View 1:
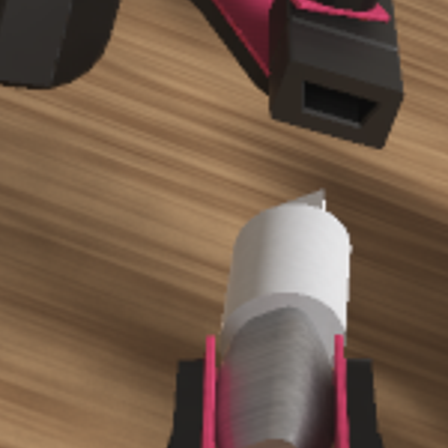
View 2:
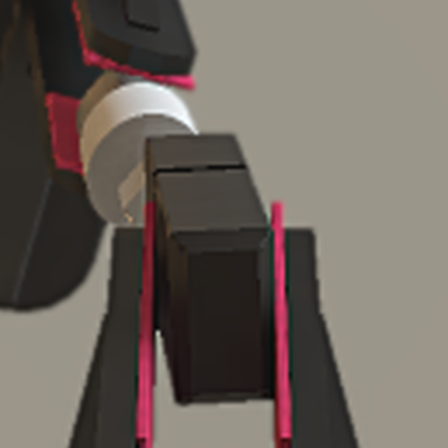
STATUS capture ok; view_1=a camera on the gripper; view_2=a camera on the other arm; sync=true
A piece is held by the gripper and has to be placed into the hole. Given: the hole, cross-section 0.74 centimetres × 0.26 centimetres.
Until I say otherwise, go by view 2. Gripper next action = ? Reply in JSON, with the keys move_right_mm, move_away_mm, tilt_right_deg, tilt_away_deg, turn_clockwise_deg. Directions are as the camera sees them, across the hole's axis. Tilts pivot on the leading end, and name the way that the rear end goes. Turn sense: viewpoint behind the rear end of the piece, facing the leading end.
{"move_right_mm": 2.6, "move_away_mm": -3.3, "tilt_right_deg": 1, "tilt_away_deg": -4, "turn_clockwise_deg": 42}
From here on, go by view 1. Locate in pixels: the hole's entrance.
(336, 105)
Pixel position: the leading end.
(295, 208)
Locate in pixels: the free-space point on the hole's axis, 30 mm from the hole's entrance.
(347, 273)
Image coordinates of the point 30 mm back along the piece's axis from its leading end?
(275, 398)
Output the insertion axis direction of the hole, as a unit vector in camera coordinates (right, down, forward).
[-0.01, -0.54, 0.84]
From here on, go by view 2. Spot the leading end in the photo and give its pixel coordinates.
(151, 192)
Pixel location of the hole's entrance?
(193, 212)
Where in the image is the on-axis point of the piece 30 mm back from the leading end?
(130, 120)
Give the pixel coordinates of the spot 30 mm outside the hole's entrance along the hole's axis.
(162, 107)
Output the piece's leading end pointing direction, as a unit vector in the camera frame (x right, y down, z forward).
[0.09, 0.22, -0.97]
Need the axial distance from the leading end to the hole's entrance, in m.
0.0183 m
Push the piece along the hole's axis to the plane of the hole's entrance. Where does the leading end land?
(169, 263)
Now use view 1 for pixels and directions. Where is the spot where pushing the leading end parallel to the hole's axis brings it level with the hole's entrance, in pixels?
(293, 111)
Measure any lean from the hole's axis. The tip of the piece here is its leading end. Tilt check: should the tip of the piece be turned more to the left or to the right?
left
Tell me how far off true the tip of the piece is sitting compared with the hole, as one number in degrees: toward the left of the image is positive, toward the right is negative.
-4°
